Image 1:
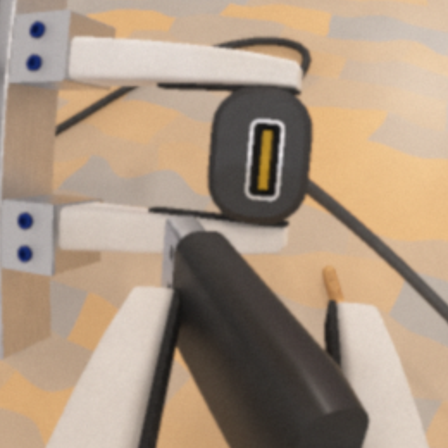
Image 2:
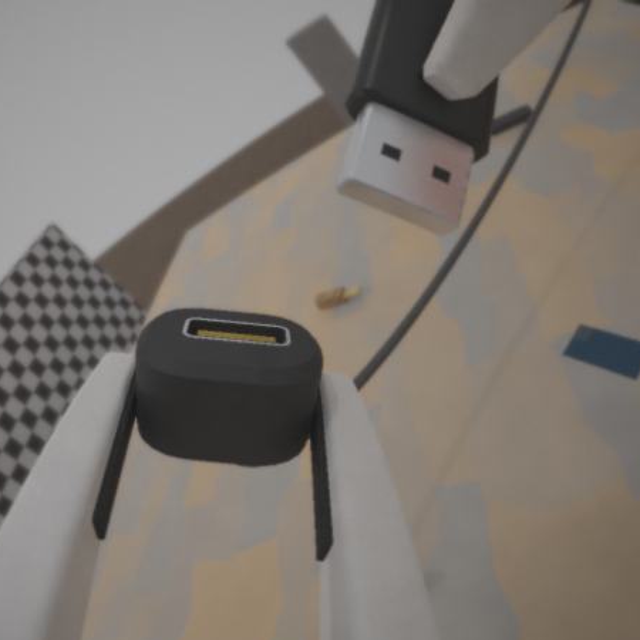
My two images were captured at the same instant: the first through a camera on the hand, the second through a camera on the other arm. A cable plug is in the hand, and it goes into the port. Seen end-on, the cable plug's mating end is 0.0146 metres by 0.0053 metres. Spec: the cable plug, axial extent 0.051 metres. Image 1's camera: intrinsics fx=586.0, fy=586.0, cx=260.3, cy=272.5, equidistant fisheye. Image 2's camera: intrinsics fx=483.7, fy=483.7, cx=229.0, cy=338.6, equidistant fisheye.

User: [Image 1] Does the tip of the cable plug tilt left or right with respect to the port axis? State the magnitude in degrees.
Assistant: 27° left

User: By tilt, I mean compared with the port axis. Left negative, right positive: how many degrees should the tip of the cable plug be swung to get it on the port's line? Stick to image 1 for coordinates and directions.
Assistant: 27°

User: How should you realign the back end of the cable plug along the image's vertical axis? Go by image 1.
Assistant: Tilt it up

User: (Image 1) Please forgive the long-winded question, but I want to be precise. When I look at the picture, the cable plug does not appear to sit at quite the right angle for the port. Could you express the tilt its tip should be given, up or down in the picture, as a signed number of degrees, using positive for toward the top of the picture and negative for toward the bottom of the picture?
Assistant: -15°

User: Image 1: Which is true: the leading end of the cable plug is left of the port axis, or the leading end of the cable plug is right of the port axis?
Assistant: left

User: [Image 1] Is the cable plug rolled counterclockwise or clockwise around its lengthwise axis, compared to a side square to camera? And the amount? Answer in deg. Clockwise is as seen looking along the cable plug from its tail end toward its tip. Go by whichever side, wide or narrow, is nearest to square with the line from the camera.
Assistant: 34° clockwise

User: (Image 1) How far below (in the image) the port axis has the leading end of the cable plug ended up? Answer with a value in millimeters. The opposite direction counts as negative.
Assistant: 16

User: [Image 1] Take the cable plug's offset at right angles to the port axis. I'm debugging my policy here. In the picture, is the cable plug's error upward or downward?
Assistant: Downward
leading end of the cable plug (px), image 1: (177, 257)
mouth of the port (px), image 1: (264, 159)
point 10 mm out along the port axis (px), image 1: (261, 160)
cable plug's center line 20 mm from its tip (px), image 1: (217, 318)
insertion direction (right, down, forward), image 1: [0.08, -0.20, 0.98]
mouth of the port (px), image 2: (237, 331)
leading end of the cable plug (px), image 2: (398, 209)
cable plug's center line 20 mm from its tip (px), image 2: (429, 75)
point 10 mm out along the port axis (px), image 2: (243, 268)
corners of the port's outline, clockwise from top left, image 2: (190, 318), (285, 328), (287, 344), (185, 335)
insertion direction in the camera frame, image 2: [-0.08, 0.88, 0.46]
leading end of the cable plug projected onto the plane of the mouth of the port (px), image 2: (360, 382)
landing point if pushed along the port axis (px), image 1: (202, 237)

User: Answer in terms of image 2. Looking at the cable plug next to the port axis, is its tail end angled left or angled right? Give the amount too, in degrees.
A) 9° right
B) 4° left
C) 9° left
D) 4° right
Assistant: A

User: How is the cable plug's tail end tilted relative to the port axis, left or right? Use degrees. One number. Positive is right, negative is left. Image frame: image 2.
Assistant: 9
